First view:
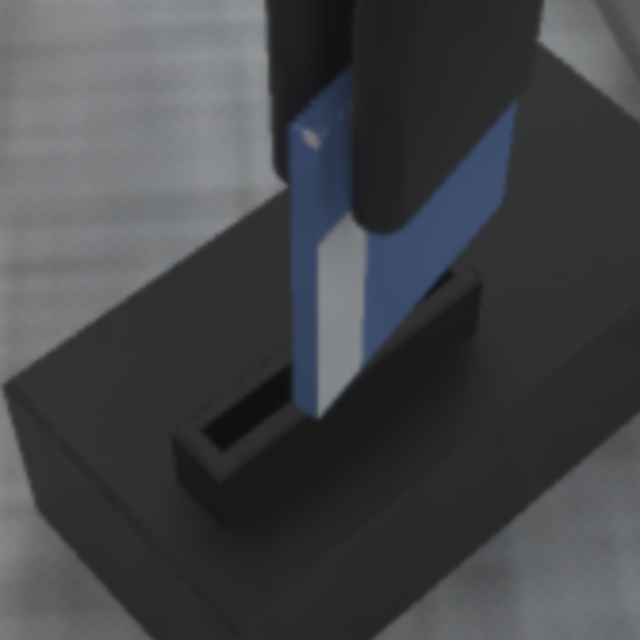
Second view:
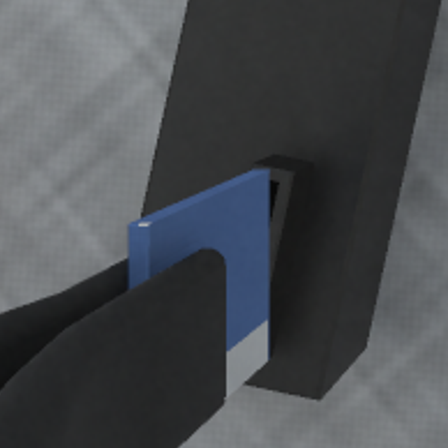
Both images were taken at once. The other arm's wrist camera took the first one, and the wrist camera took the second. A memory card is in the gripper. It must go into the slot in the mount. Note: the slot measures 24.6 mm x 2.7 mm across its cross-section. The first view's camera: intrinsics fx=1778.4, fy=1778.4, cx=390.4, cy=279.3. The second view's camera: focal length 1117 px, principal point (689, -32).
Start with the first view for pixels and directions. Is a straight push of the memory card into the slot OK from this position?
Not yet. Twist the memory card 12 deg clockwise, as seen from its tail end. Shift the memory card 5.2 mm left. Then guide it straight in.
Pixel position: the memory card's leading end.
(402, 301)
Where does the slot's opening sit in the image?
(332, 350)
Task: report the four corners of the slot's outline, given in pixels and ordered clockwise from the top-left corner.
(199, 430), (433, 254), (456, 275), (221, 453)
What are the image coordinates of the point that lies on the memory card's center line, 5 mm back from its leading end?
(405, 263)
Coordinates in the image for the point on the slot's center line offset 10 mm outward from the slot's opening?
(333, 278)
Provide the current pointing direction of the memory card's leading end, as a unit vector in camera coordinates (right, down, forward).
[-0.04, 0.56, 0.83]
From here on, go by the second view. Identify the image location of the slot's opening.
(250, 270)
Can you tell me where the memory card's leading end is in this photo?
(261, 264)
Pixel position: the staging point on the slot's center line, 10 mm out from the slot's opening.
(218, 290)
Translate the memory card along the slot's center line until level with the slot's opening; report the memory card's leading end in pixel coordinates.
(283, 250)
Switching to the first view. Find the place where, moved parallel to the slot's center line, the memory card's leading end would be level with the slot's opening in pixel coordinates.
(398, 355)
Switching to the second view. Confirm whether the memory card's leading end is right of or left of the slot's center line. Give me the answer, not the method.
Right
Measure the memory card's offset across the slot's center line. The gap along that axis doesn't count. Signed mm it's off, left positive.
-4.4 mm
